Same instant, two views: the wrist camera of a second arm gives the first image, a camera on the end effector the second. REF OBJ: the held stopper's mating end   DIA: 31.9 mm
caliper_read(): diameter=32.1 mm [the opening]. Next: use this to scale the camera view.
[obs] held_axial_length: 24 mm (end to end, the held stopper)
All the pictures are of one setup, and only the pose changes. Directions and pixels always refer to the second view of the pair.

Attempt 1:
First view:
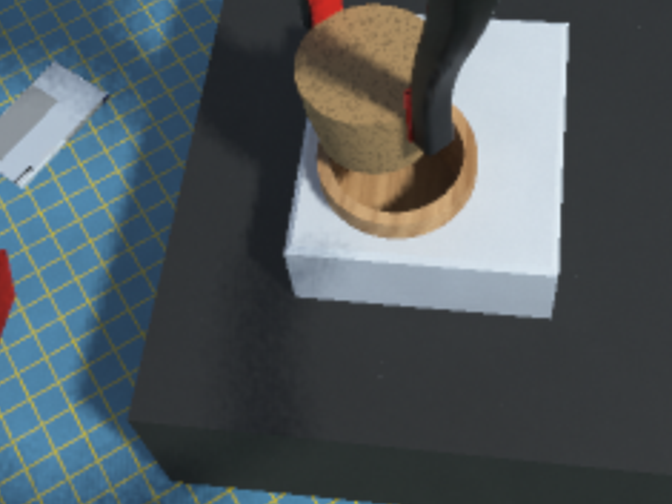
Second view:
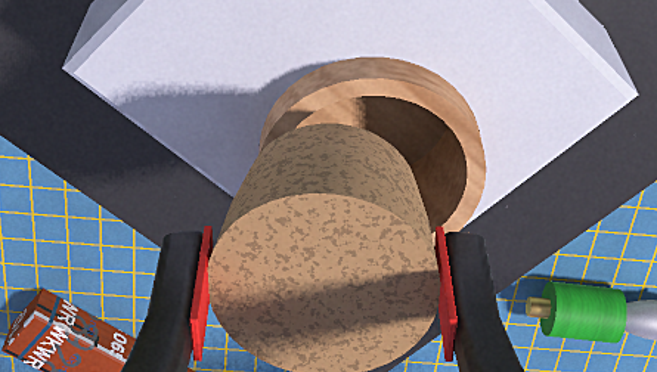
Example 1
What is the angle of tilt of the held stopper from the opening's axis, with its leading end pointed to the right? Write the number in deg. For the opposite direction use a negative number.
3
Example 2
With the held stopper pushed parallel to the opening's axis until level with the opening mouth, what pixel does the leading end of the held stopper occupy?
(331, 180)

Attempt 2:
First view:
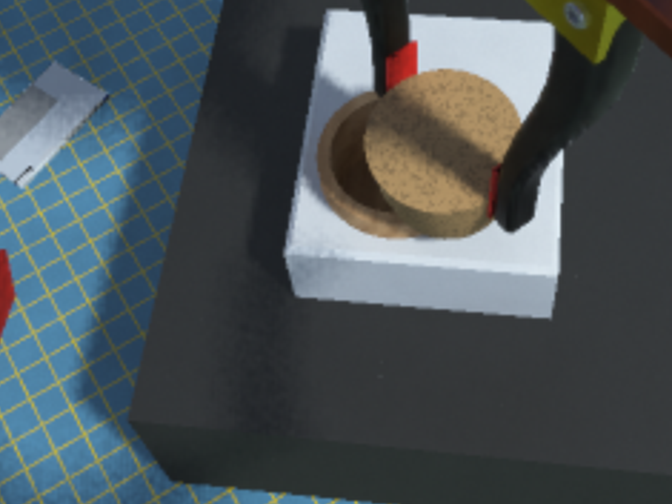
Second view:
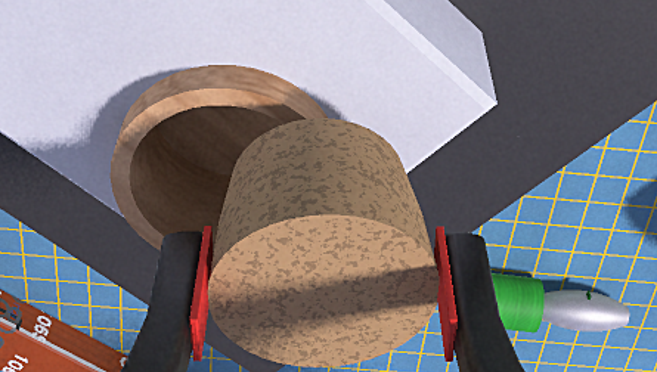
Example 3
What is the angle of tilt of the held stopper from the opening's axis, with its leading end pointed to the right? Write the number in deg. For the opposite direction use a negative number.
-4
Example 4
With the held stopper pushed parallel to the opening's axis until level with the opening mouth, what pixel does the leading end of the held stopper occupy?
(319, 171)

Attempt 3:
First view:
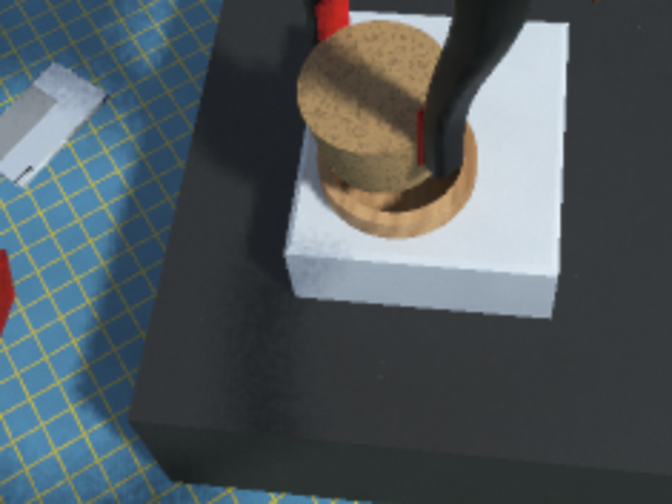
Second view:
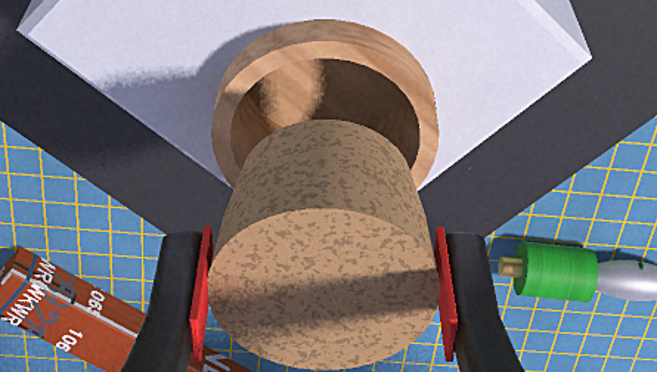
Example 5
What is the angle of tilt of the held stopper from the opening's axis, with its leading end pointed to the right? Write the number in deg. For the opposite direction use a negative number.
1
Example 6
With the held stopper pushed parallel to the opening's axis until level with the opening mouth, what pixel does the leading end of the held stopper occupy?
(326, 154)

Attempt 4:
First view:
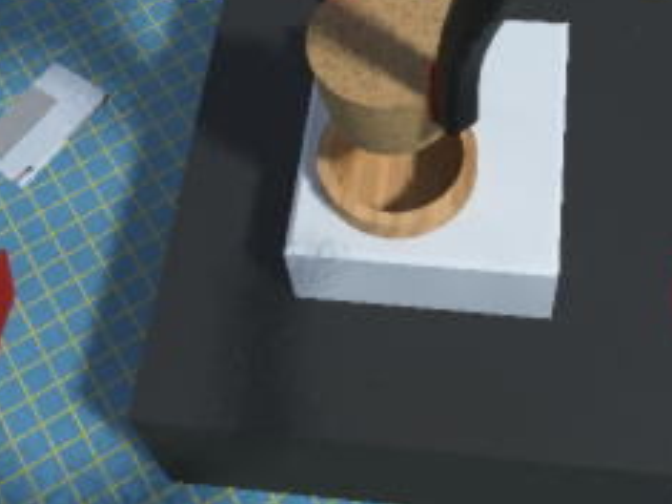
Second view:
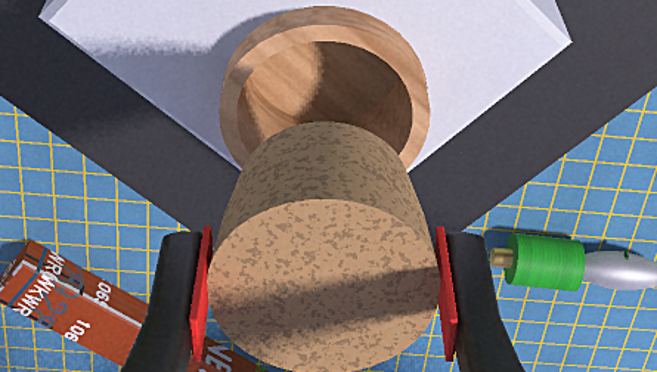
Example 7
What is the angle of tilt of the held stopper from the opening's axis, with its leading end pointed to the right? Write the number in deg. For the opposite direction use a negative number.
0
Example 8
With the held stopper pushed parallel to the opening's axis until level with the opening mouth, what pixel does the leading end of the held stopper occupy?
(324, 118)

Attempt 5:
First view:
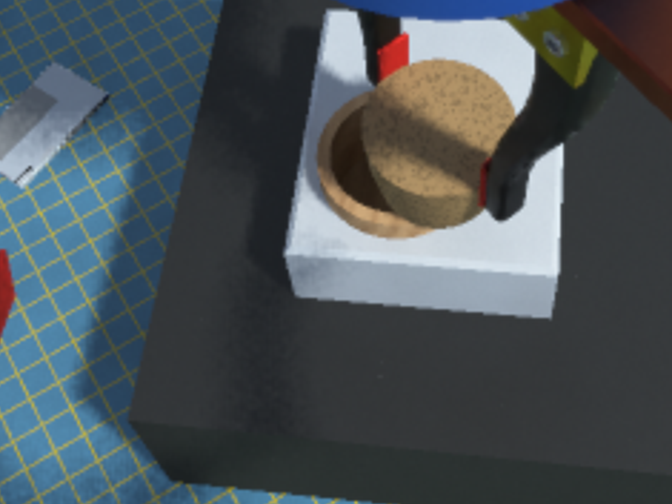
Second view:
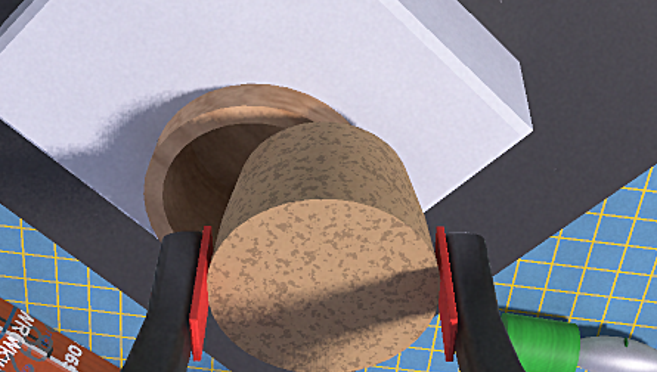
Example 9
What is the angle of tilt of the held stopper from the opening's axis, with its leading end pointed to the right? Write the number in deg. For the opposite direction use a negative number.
-4
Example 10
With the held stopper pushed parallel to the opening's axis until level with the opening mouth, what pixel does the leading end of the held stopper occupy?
(324, 189)
